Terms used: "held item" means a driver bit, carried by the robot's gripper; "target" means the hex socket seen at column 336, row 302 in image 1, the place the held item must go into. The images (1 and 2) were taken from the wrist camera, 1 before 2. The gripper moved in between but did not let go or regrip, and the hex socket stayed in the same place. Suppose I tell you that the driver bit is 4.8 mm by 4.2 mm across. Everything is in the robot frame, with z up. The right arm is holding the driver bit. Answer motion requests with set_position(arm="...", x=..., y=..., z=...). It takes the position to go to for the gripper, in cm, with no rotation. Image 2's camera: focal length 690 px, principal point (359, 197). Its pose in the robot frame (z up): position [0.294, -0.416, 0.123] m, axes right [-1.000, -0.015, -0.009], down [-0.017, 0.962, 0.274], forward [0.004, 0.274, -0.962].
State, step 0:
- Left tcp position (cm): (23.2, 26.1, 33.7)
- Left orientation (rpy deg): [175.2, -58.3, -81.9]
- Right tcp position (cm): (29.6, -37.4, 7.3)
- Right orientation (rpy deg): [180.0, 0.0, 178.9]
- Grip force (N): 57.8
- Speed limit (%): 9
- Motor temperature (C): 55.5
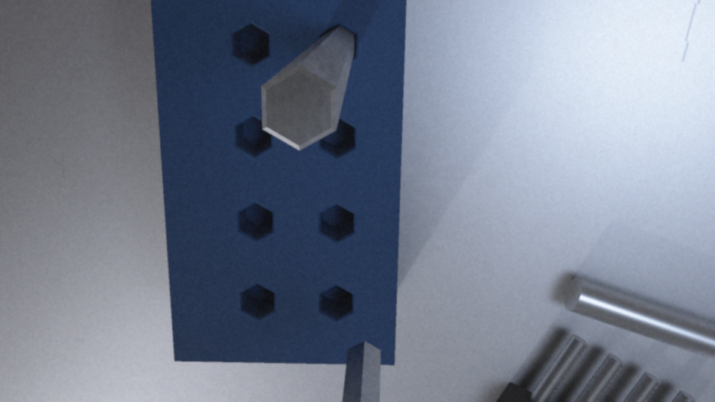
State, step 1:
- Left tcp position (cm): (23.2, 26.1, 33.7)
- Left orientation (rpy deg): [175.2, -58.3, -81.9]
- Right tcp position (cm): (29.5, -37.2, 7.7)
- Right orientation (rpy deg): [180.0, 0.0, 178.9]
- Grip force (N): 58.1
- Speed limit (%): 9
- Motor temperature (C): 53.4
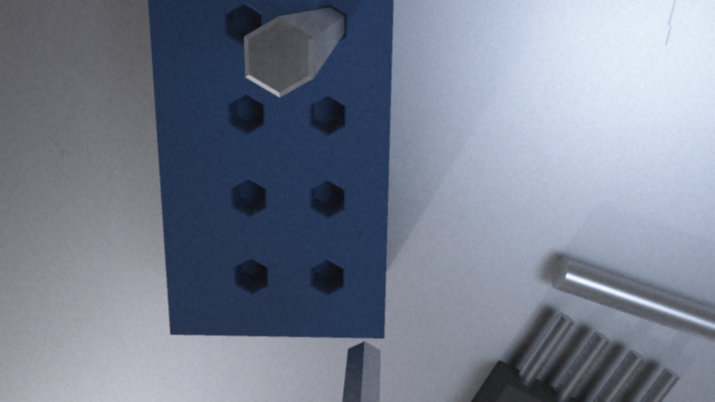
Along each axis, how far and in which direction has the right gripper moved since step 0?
(-0.1, 0.2, 0.4)
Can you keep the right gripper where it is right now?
set_position(arm="right", x=29.5, y=-37.2, z=7.7)
